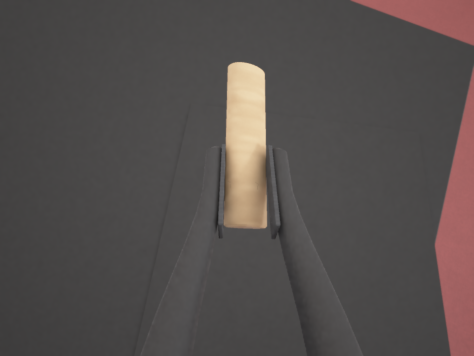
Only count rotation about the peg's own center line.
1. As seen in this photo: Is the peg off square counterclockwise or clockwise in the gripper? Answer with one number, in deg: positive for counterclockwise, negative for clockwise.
-22
